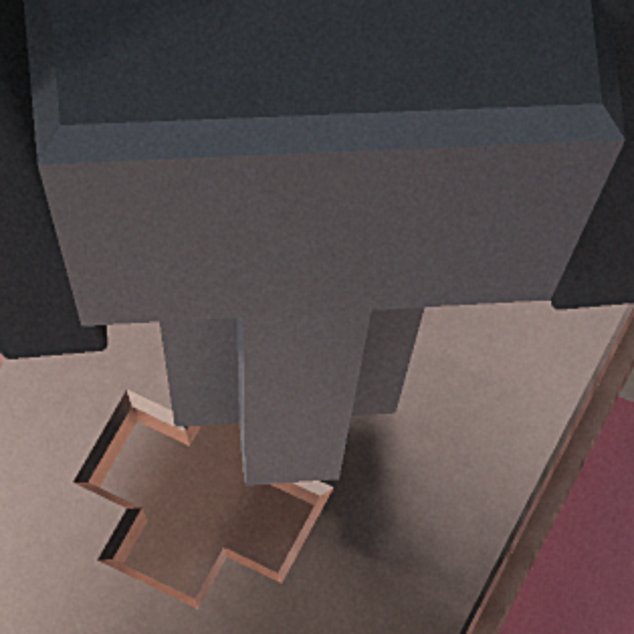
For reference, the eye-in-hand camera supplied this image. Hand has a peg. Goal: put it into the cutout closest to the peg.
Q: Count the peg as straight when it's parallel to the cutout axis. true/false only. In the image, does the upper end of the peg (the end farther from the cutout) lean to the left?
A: false
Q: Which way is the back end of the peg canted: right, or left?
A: It's canted right.
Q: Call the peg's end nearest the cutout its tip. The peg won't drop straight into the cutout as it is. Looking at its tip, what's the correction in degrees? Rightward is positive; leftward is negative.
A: +3°
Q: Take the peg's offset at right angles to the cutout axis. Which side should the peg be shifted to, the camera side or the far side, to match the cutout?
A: The camera side, 4.0 mm.
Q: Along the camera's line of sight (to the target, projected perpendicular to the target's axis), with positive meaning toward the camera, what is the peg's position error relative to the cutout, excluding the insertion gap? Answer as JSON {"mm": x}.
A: {"mm": -4.0}
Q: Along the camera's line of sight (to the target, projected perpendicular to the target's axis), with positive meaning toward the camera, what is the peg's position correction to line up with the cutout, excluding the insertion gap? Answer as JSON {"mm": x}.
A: {"mm": 4.0}
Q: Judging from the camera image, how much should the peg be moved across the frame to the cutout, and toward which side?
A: 7.4 mm toward the left
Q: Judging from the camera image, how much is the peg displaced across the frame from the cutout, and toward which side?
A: 7.4 mm toward the right
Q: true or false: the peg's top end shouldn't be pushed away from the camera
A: false
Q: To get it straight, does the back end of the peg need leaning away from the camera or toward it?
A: Away from the camera
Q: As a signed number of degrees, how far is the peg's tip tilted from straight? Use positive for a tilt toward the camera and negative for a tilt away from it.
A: -8°
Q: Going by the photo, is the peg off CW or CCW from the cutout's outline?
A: It's off 33° CCW.
